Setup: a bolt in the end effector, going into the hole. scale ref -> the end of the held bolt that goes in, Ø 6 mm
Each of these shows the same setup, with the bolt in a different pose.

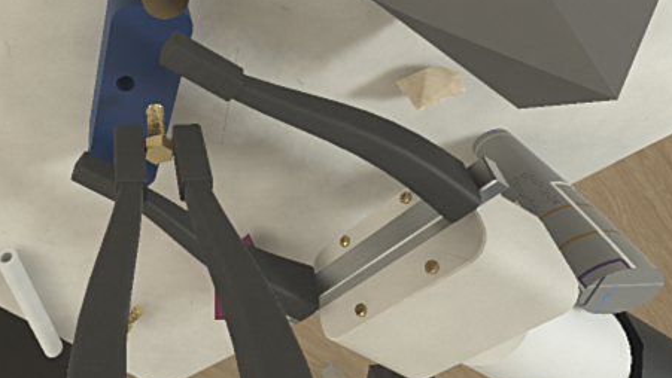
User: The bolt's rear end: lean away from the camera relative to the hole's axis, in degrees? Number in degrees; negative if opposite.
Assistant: +5

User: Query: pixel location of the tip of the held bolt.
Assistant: (155, 109)

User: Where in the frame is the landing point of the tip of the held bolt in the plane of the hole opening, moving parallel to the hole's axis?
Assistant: (153, 93)

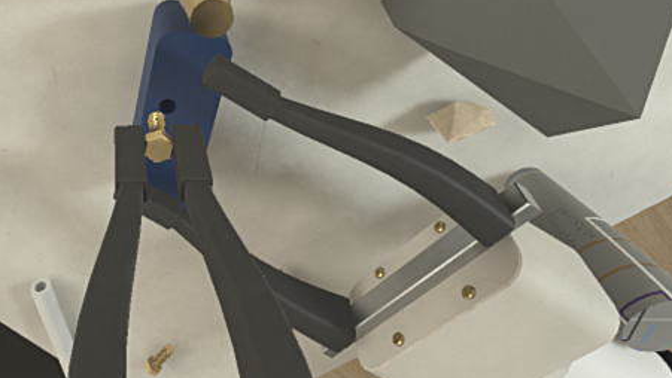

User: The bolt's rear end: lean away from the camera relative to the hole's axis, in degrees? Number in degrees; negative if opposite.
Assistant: -5

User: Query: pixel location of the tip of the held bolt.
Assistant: (156, 118)

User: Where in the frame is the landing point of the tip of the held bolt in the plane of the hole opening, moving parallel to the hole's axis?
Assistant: (155, 94)

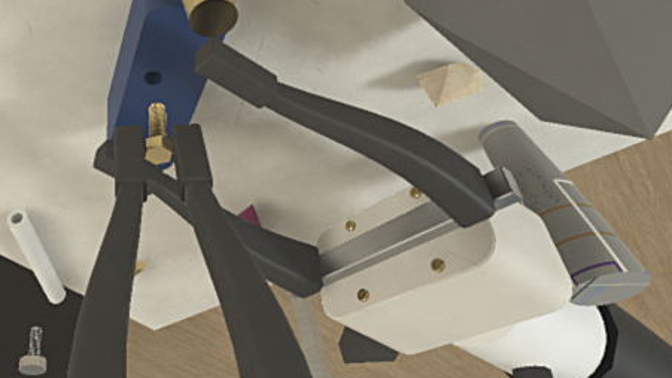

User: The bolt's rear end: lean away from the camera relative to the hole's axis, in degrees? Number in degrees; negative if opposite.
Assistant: 0

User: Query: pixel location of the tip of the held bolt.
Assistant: (157, 108)

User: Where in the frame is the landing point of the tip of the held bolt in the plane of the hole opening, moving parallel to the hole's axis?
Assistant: (155, 88)

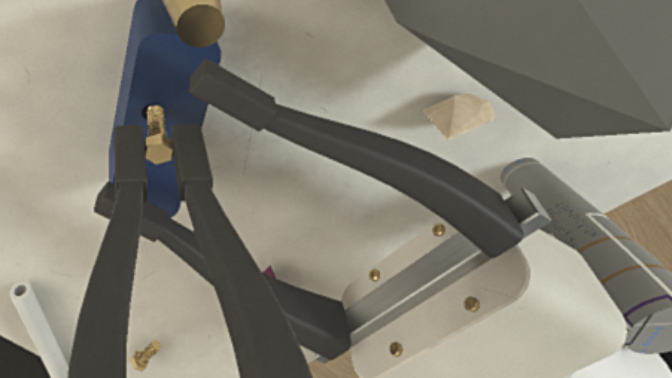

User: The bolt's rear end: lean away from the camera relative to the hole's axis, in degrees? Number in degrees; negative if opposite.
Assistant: +4

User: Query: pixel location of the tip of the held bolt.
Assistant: (155, 111)

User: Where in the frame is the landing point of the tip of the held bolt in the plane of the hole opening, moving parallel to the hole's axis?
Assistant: (155, 110)

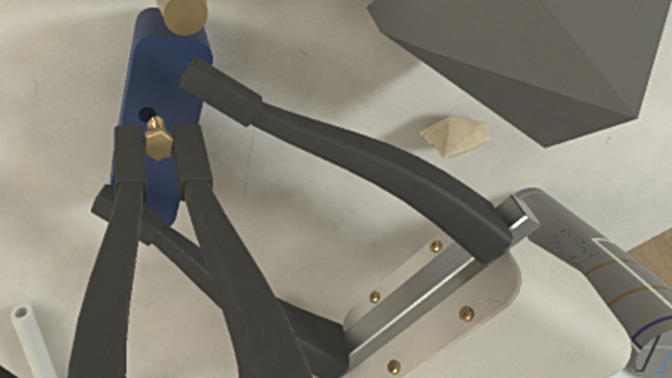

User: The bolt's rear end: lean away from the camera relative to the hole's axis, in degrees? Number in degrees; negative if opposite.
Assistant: -10

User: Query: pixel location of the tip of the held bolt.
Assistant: (156, 124)

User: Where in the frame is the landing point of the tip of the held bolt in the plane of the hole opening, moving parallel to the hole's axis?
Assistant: (155, 111)
